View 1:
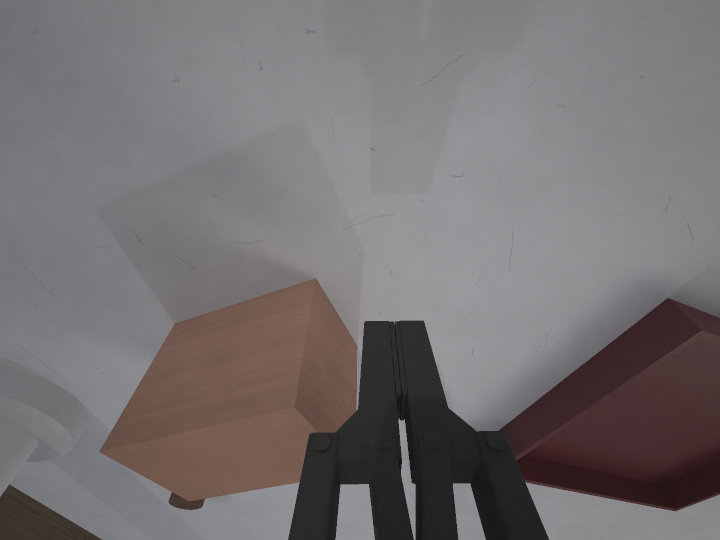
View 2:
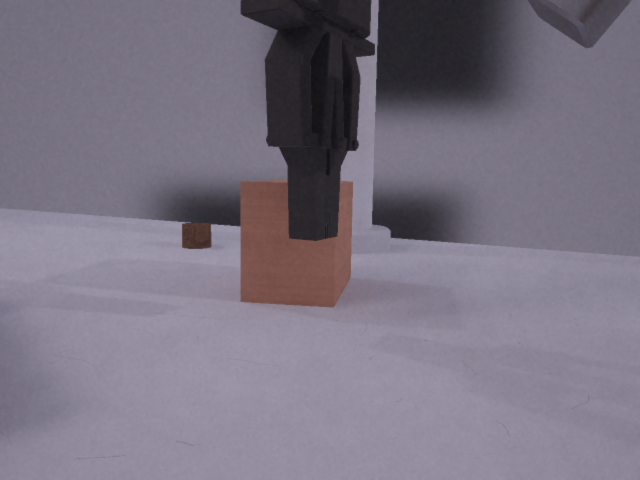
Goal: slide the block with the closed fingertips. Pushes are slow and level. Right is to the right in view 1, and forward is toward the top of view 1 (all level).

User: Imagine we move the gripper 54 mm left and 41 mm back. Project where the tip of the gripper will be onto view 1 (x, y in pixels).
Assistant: (266, 396)

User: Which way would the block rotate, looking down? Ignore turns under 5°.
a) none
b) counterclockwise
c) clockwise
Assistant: a
